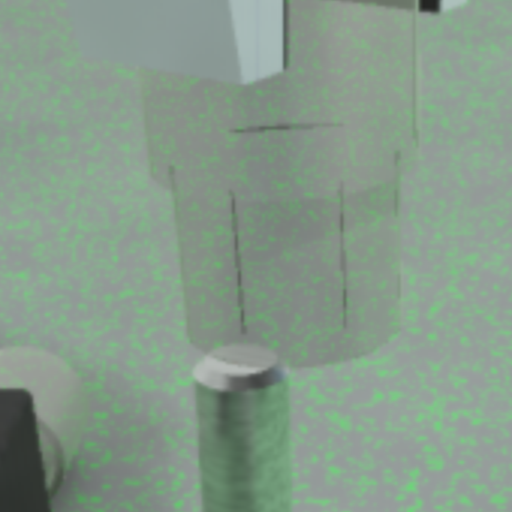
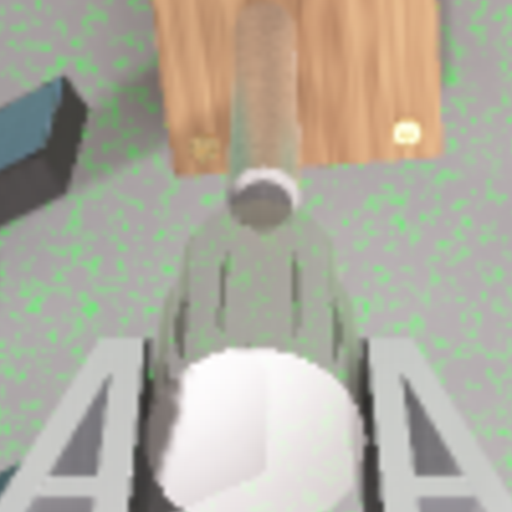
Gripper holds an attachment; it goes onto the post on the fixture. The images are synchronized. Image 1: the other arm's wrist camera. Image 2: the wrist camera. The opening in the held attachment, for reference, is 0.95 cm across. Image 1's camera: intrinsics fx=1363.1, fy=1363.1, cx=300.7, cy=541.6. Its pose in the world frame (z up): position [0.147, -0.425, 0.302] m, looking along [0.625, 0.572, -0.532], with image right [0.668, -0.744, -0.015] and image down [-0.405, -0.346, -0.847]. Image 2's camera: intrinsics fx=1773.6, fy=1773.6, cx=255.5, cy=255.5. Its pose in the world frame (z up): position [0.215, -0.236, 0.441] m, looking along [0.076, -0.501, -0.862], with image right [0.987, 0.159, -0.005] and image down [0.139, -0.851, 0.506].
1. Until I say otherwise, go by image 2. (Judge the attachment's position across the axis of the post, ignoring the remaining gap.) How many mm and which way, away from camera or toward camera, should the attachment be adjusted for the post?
6.5 mm toward the camera.
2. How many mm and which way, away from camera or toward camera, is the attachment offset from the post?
6.5 mm away from the camera.
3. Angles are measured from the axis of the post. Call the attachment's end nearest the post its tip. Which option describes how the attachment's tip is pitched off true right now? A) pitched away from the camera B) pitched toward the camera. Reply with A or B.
A
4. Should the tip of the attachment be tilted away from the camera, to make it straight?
No
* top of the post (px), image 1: (241, 359)
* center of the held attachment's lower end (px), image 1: (294, 325)
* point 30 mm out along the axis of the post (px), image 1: (227, 28)
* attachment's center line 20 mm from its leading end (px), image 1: (280, 100)
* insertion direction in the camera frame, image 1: [0.02, 0.85, 0.53]
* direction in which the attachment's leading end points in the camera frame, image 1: [0.05, 0.85, 0.52]
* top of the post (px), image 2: (263, 204)
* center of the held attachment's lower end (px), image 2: (260, 270)
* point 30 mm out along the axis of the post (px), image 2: (263, 336)
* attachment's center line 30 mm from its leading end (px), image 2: (256, 402)
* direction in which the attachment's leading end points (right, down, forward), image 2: [0.02, -0.47, 0.88]
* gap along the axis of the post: 5.0 mm
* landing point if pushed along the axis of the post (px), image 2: (260, 249)
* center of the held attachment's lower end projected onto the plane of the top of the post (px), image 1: (295, 375)
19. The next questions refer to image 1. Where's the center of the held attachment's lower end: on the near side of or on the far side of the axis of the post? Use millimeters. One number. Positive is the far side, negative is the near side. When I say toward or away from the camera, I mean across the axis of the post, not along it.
-4.0
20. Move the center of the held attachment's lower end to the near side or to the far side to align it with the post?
far side
